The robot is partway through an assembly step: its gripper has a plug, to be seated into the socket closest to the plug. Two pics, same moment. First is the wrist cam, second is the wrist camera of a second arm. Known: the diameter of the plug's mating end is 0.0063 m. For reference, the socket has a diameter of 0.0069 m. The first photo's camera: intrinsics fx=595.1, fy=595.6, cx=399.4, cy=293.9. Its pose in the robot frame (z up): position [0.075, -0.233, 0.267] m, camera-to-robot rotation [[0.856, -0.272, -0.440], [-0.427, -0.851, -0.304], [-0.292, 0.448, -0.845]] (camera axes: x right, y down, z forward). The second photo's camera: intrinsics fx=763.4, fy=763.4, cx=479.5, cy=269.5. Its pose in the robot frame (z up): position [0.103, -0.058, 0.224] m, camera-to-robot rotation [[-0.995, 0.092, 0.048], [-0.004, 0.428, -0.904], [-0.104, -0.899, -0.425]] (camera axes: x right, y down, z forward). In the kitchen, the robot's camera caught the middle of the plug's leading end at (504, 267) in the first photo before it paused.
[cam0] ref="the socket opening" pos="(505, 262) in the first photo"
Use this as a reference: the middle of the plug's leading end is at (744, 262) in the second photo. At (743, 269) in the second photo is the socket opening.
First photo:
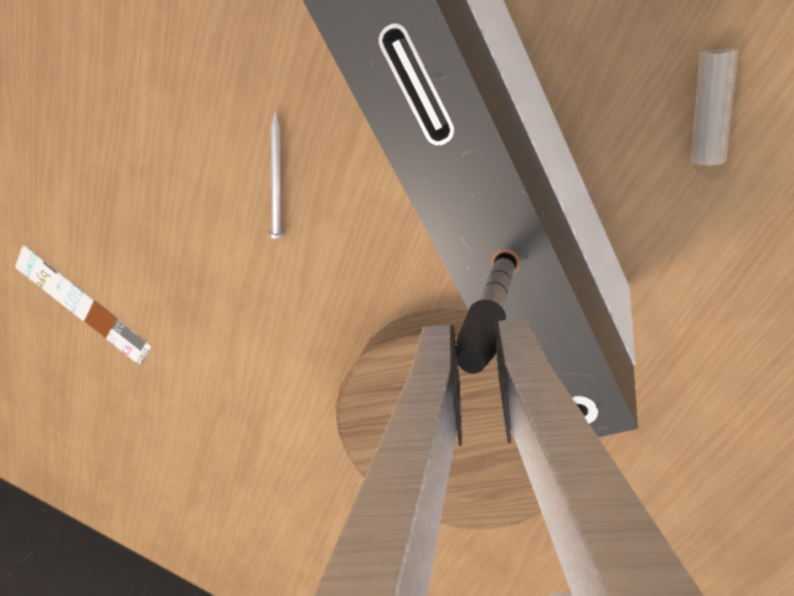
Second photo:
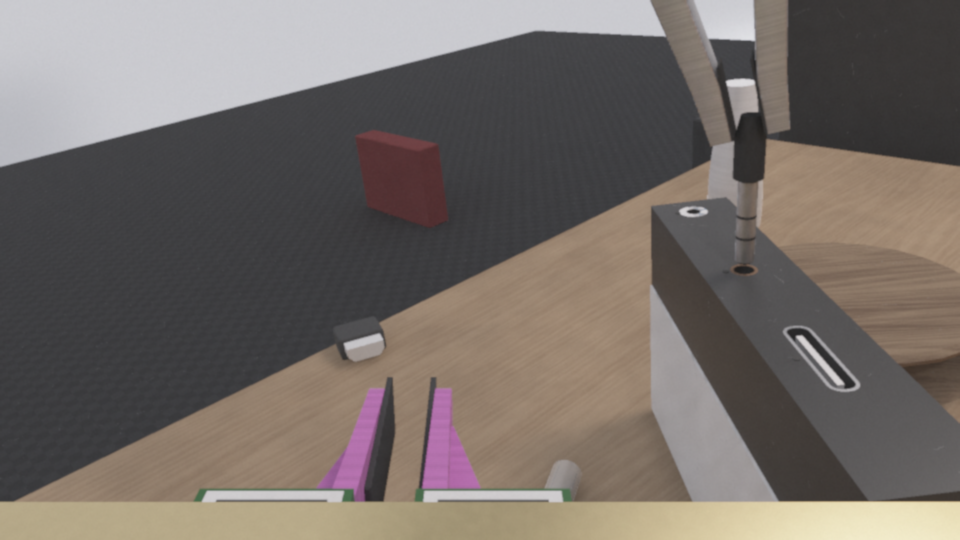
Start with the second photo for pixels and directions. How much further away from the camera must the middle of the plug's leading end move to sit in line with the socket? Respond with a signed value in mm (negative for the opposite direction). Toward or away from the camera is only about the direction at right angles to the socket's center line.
0
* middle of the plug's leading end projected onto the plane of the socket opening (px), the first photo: (505, 263)
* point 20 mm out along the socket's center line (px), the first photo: (494, 293)
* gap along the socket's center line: 3 mm
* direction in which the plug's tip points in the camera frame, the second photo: [0.10, 0.90, 0.42]
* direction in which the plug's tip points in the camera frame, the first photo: [0.29, -0.45, 0.84]
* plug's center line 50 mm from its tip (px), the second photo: (751, 116)
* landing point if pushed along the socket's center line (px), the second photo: (743, 269)
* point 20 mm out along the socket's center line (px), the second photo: (746, 215)

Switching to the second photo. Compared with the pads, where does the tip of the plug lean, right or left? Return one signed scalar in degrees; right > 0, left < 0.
-13

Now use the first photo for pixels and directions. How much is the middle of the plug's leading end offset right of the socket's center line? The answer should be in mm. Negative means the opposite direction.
0

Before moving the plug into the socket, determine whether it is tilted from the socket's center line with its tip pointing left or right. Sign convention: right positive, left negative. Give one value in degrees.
0
